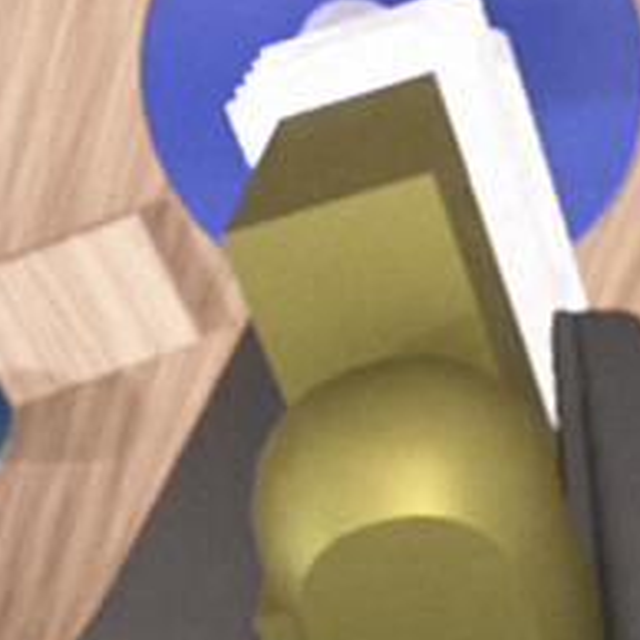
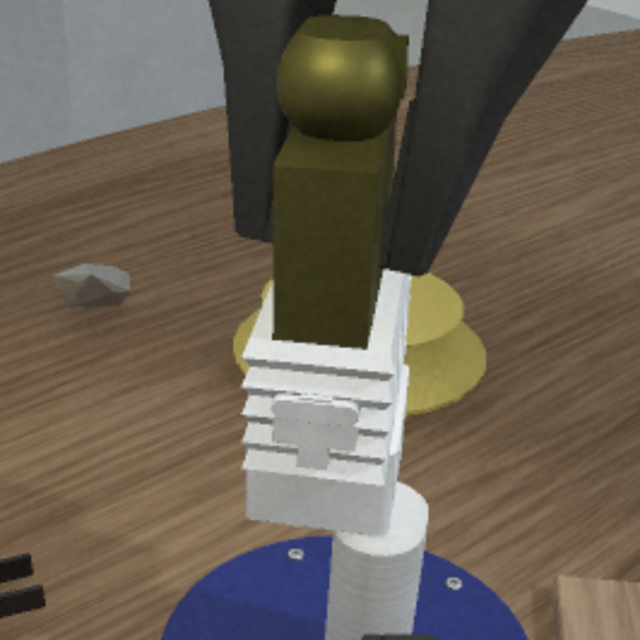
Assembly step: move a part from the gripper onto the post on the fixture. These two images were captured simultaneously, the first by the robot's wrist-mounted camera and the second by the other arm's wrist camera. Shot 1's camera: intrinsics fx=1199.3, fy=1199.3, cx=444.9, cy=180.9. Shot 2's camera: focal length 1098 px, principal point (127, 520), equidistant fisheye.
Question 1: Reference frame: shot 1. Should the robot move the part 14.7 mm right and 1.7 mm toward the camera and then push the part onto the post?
No. That move goes the wrong way. Turn the part 4 degrees clockwise, as seen from its rear end. Shift the part 14.7 mm left and 1.7 mm toward the camera. Then guide it straight on.
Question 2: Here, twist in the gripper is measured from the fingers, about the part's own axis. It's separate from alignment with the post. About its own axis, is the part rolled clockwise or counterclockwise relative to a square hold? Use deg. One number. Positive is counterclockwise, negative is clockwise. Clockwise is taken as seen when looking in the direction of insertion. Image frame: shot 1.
18
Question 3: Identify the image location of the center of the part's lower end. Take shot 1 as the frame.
(439, 175)
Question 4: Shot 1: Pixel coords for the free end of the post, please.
(335, 148)
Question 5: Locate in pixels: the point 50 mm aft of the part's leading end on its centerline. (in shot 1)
(436, 342)
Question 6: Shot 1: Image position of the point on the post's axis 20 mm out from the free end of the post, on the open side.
(321, 198)
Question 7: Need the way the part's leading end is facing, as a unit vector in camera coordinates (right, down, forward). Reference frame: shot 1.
[0.00, -0.33, 0.94]
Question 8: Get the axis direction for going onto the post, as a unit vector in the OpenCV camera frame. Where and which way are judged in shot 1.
[0.00, -0.33, 0.94]
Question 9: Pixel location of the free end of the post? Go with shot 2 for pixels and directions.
(382, 509)
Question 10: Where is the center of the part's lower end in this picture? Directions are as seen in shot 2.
(327, 478)
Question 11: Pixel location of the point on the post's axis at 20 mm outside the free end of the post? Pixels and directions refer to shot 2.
(390, 425)
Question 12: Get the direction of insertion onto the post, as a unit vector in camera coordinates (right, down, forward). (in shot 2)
[0.06, 0.79, 0.61]
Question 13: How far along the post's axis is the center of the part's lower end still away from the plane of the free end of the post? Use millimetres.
0.1 mm
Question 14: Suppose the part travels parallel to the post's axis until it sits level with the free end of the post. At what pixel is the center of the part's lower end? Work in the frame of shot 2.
(327, 478)
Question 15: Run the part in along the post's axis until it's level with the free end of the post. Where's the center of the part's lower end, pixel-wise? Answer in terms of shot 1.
(439, 175)
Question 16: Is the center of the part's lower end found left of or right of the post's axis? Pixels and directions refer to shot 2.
left
